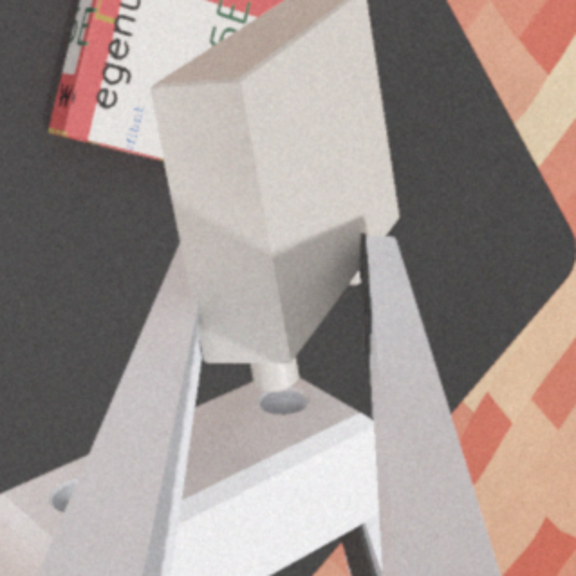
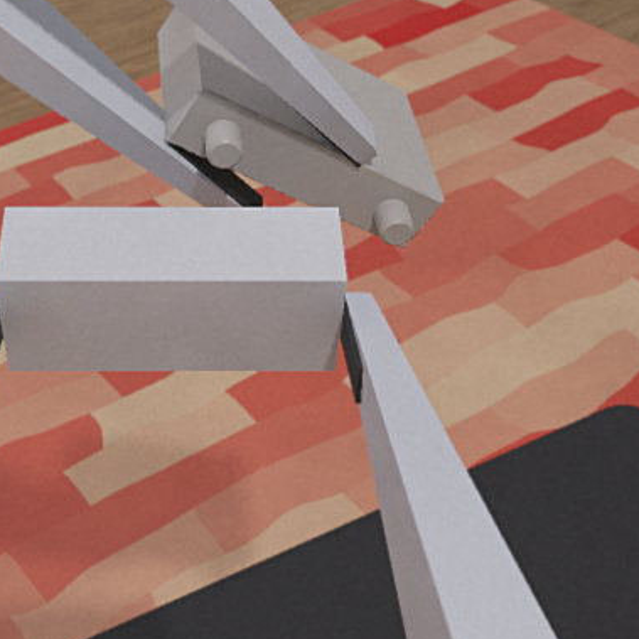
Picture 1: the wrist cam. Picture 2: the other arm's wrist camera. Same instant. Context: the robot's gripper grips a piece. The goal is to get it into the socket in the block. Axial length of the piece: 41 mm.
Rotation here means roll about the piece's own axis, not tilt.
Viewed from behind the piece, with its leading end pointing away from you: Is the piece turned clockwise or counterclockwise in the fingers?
clockwise
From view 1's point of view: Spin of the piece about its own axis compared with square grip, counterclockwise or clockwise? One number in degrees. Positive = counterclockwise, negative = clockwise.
-19
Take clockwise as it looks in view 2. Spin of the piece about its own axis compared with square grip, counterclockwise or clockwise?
counterclockwise
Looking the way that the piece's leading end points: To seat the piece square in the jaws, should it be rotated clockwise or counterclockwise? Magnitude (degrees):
counterclockwise, 19 deg
